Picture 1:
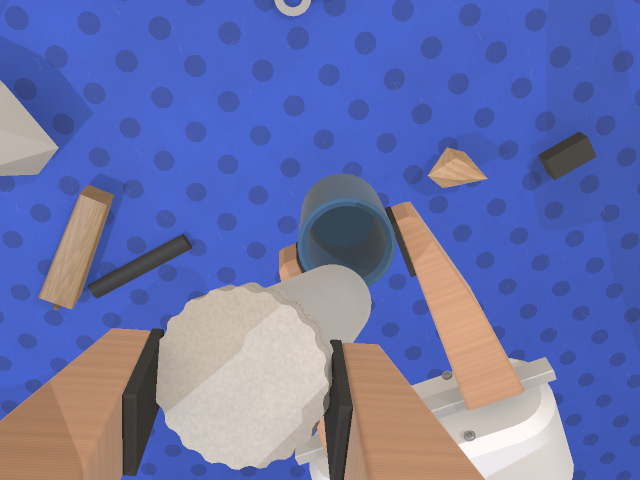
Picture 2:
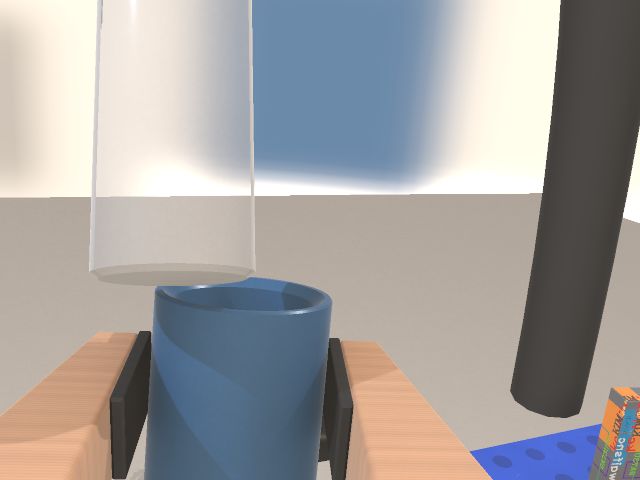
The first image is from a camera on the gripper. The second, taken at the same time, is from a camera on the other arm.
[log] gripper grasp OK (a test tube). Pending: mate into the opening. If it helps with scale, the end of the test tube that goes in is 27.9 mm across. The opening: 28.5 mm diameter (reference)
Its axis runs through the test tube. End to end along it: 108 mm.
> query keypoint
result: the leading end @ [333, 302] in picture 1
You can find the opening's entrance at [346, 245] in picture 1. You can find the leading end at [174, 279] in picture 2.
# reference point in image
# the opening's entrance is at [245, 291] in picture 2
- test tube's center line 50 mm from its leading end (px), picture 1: [303, 326]
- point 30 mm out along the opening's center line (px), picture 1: [350, 272]
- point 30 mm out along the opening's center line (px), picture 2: [256, 142]
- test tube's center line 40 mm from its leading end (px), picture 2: [176, 62]
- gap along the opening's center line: 5 mm
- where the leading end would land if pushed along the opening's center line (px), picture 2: [172, 306]
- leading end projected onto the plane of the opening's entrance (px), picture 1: [332, 298]
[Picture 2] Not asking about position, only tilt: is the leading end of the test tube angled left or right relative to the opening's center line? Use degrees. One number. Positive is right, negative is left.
4
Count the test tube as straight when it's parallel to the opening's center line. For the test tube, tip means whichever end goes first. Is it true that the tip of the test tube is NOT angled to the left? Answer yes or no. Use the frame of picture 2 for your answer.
yes
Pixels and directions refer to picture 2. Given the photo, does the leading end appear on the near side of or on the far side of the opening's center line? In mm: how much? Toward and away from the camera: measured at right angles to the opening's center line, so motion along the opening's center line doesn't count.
near side, 16 mm
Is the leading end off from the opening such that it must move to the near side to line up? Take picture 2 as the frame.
no
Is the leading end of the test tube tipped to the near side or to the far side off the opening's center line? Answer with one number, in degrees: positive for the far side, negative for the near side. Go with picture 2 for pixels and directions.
-17
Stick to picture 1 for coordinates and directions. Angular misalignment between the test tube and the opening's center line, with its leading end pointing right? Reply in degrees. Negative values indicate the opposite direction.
9
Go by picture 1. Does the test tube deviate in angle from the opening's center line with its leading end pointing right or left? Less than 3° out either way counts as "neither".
right
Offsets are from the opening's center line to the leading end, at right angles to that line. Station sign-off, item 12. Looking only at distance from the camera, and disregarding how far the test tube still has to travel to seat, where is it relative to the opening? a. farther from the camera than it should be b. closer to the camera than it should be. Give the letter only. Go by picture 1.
a
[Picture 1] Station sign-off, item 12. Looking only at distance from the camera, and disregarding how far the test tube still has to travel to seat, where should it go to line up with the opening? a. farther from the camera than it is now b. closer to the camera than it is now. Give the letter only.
b
